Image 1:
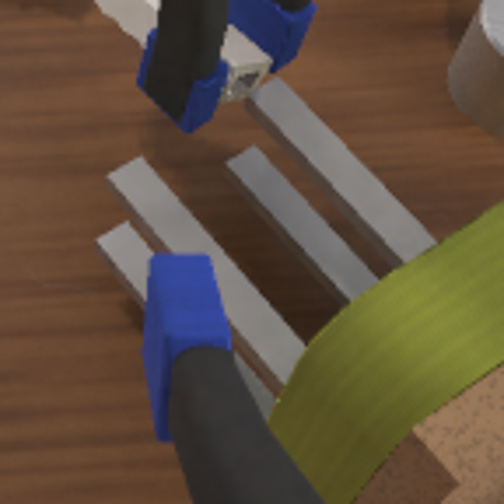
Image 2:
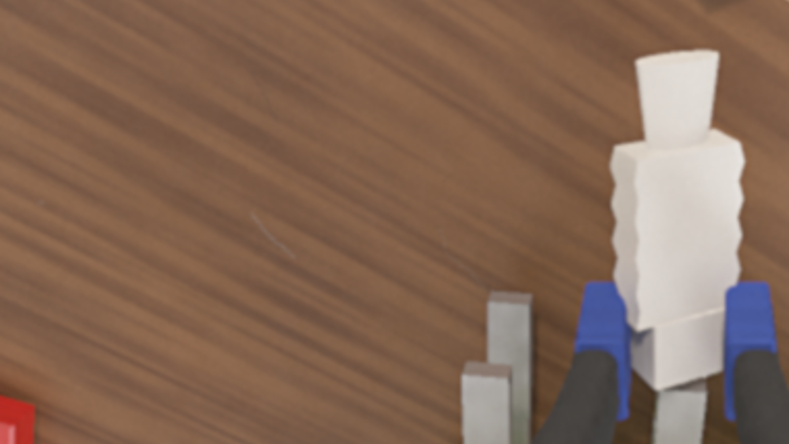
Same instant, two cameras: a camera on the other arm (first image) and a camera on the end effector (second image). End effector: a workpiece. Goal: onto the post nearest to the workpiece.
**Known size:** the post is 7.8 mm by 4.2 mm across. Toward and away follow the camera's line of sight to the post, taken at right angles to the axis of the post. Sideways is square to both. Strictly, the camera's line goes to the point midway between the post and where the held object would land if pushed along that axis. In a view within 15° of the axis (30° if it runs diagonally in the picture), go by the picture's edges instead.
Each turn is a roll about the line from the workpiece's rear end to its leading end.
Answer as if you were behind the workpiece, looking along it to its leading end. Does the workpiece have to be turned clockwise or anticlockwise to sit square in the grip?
Clockwise
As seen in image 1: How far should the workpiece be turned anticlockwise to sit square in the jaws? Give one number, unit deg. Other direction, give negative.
+30
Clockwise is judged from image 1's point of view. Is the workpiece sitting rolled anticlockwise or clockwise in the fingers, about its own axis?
Clockwise
